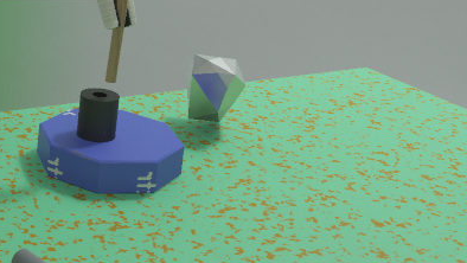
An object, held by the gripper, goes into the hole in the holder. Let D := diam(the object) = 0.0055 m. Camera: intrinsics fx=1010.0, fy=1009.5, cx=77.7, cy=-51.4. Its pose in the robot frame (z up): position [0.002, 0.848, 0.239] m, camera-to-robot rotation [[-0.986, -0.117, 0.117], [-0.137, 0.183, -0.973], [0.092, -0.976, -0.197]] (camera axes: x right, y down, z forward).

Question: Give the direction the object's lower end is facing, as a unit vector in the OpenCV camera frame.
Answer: [-0.14, 0.97, 0.20]
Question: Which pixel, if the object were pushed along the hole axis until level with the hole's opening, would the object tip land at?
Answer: (108, 96)
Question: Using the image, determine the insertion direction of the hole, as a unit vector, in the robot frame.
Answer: [0.00, 0.00, -1.00]
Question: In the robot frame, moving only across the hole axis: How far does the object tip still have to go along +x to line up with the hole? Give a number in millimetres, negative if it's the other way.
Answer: 4.7
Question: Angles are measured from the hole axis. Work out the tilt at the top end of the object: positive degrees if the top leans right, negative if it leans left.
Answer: +2°
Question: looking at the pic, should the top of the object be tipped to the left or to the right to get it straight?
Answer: left
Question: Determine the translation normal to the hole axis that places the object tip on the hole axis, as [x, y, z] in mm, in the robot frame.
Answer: [4.7, -1.5, 0.0]
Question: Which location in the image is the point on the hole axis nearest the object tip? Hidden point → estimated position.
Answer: (101, 79)
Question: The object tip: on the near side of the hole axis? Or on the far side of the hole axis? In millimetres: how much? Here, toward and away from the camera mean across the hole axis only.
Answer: near side, 1.9 mm
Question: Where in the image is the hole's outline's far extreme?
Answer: (100, 92)
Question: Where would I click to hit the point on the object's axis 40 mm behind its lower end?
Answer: (122, 4)
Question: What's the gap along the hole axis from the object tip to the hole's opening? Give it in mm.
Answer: 8.3 mm
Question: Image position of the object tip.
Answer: (110, 81)
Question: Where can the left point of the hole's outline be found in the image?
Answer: (92, 93)
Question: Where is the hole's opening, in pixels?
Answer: (99, 94)
